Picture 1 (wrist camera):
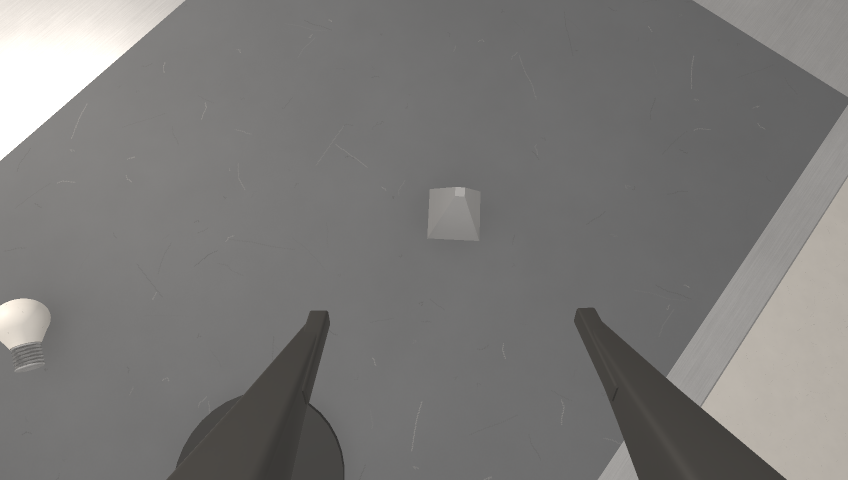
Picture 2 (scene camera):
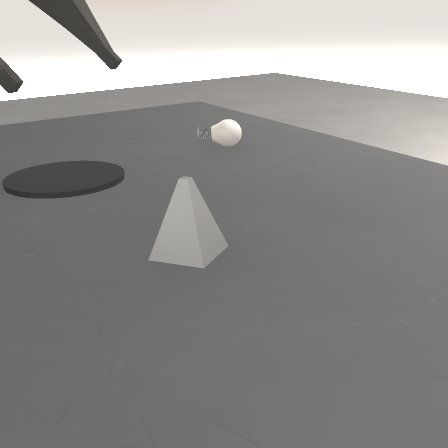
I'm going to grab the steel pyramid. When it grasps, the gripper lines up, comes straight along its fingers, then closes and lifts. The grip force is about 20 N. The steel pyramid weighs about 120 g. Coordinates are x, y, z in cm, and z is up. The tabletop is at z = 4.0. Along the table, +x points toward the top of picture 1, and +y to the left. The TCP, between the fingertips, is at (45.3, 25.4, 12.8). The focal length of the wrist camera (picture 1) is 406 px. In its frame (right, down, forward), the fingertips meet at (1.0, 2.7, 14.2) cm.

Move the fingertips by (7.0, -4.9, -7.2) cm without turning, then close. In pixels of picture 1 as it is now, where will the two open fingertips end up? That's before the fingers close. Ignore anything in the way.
(452, 195) and (605, 194)

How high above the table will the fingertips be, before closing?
1.6 cm

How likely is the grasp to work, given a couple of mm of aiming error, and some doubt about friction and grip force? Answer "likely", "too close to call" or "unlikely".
unlikely

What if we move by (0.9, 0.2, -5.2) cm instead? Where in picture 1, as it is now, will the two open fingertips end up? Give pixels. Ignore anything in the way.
(350, 302) and (529, 300)

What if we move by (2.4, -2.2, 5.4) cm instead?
(375, 203) and (742, 200)
